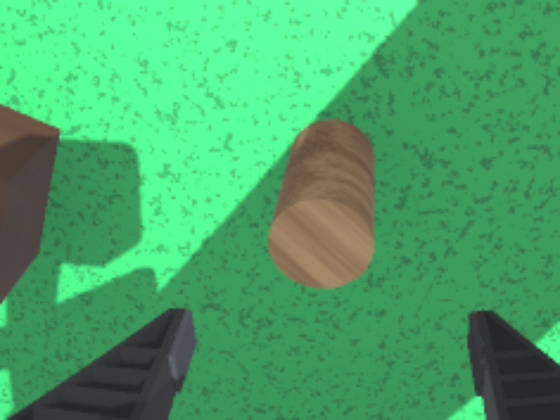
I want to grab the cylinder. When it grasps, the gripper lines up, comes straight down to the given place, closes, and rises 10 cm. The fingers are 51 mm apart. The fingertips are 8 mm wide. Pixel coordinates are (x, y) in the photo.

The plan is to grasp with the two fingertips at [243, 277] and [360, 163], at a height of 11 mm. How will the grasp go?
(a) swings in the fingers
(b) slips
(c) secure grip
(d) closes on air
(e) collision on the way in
e
